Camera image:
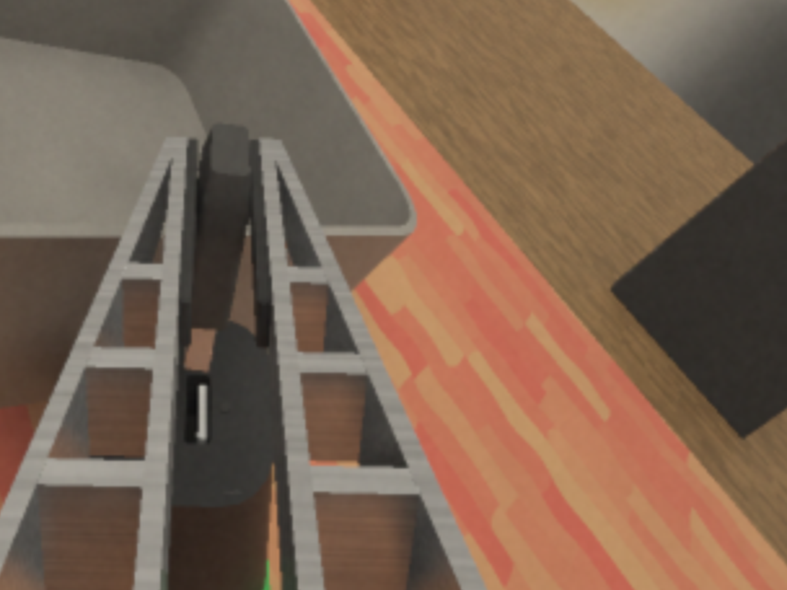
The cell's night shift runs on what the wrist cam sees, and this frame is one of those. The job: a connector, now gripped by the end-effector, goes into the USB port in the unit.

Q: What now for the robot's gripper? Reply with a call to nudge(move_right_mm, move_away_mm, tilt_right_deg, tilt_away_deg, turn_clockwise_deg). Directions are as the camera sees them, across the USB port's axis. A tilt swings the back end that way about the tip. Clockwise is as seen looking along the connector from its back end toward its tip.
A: nudge(0.4, 0.7, -6, 1, 0)

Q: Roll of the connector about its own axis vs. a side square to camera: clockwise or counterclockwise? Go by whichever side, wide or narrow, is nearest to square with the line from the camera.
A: Counterclockwise

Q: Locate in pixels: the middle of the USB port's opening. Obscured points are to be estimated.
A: (198, 408)

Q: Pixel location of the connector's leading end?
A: (197, 338)

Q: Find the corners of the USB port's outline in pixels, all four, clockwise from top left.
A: (186, 375), (211, 375), (210, 444), (183, 443)

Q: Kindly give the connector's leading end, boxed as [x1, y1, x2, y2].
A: [184, 306, 209, 372]

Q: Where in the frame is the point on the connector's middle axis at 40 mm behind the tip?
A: (225, 175)

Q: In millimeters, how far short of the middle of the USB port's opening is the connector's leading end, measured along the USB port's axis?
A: 20 mm

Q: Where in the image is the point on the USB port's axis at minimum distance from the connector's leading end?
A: (199, 334)

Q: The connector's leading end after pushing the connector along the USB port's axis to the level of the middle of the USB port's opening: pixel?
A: (196, 411)

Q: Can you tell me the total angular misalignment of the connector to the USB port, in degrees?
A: 6.5 degrees
